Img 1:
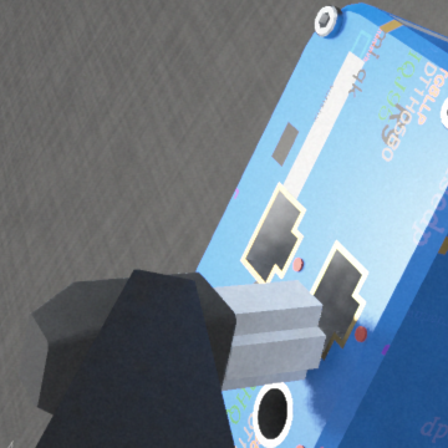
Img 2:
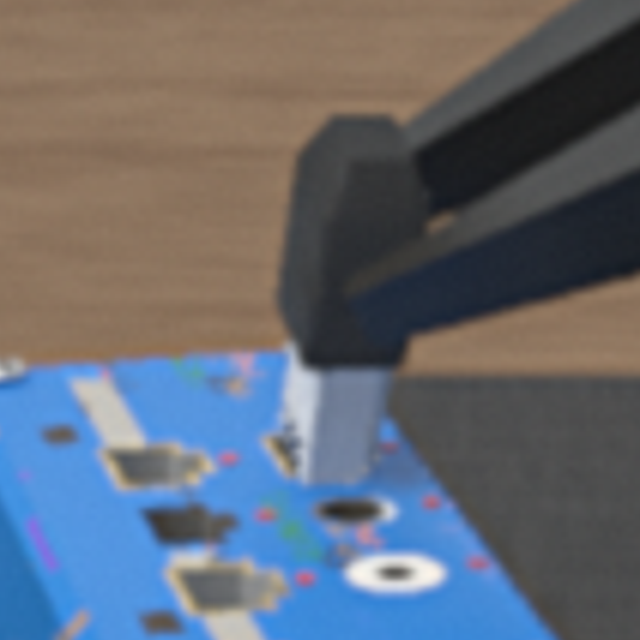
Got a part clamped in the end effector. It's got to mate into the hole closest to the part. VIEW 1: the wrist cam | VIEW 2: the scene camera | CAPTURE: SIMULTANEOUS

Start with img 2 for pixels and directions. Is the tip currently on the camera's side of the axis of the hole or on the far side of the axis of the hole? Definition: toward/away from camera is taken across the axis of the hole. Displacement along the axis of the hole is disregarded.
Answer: camera's side

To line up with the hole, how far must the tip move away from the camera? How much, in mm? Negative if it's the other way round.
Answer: 5

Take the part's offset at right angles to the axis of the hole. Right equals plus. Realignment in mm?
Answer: -1 mm

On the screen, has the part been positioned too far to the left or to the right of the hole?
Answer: It has been positioned too far to the right.

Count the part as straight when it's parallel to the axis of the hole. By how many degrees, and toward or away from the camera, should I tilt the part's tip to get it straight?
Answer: 14 degrees, toward the camera.

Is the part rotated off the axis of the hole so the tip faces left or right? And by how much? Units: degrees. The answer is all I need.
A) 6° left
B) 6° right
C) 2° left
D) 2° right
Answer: A

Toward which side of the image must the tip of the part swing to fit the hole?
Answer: Right
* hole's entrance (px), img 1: (330, 299)
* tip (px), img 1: (302, 329)
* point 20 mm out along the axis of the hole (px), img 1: (214, 271)
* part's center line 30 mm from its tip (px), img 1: (104, 351)
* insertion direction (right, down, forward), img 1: [0.80, 0.32, 0.51]
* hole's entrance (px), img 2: (312, 453)
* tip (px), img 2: (321, 454)
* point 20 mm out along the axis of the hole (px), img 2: (316, 276)
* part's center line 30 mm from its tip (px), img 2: (358, 214)
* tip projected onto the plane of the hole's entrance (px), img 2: (321, 470)
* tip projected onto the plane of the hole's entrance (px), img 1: (312, 331)
